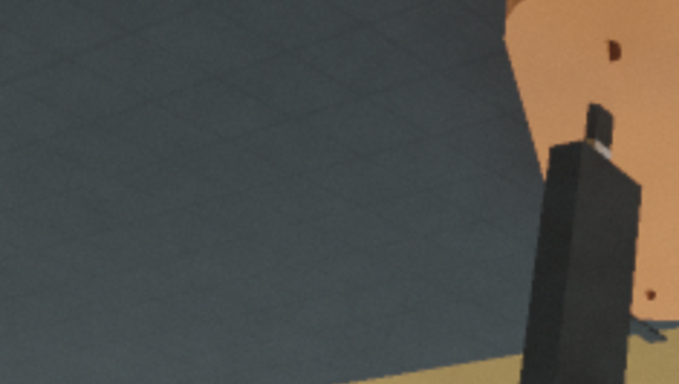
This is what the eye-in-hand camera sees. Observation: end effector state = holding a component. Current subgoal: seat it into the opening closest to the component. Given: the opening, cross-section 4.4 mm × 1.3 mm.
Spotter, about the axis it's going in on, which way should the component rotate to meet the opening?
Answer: Clockwise
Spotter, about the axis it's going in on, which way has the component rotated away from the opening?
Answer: Counterclockwise
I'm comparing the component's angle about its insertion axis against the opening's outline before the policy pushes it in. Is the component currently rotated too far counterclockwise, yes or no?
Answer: Yes.
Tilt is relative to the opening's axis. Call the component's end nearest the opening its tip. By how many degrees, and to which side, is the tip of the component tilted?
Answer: 2° to the right
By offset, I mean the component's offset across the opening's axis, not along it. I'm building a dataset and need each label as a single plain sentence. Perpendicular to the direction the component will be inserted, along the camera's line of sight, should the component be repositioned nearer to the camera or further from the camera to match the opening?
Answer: It should be repositioned nearer to the camera.
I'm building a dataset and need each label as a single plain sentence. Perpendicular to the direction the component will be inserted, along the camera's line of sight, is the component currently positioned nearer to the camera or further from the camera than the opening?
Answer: It is positioned further from the camera.
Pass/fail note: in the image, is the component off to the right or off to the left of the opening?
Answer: Off to the left
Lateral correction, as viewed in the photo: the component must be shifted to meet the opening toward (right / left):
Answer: Right
